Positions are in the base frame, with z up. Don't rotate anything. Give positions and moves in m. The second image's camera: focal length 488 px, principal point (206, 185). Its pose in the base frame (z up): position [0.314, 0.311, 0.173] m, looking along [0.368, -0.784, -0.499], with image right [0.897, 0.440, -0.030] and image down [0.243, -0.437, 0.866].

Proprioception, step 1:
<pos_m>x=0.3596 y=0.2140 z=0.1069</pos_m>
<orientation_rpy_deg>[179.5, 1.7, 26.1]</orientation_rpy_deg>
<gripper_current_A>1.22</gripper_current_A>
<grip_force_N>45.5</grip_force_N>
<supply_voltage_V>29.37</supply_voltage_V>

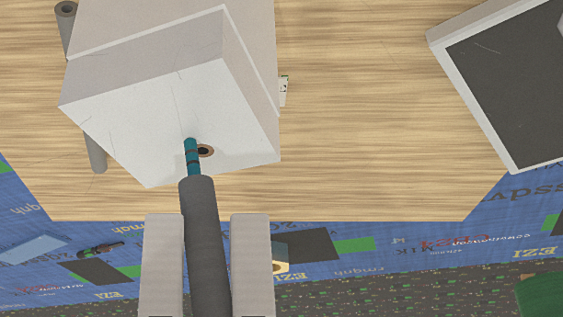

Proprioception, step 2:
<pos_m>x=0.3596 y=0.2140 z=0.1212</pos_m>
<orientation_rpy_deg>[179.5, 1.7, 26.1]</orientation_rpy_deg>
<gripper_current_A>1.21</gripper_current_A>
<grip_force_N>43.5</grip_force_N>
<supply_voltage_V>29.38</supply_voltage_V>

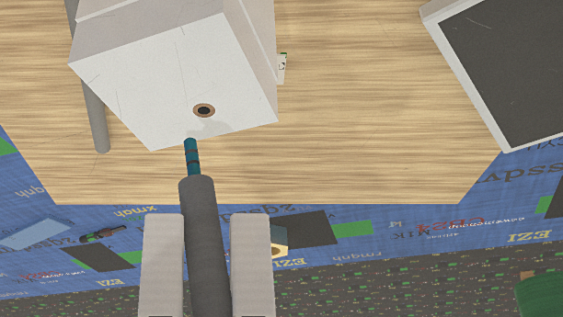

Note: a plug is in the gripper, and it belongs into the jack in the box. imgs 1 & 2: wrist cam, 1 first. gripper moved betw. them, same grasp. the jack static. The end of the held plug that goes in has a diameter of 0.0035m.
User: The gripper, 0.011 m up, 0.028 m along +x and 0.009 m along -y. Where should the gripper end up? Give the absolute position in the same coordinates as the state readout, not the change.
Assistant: x=0.3876 y=0.2050 z=0.1322
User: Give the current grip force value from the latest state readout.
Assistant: 43.5 N
